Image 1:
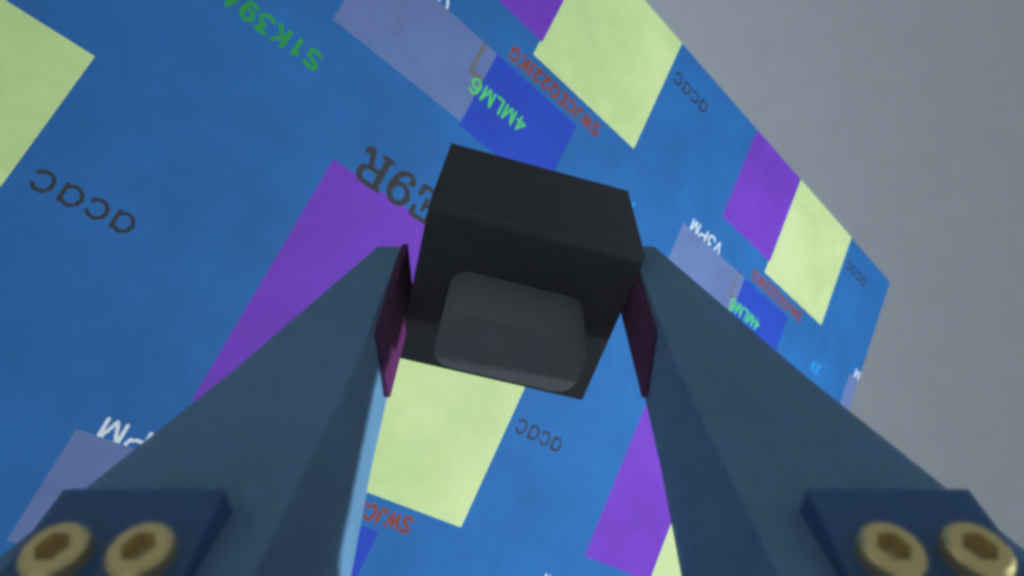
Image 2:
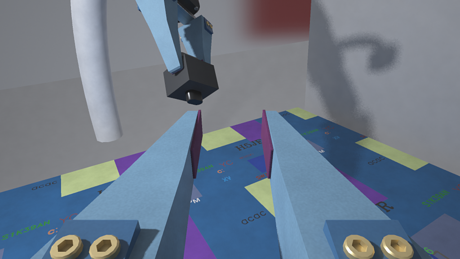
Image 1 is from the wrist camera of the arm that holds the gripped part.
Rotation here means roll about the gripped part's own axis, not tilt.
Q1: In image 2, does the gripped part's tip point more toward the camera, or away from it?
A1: Toward
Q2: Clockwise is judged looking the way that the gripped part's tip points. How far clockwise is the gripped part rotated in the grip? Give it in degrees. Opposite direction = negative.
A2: 15
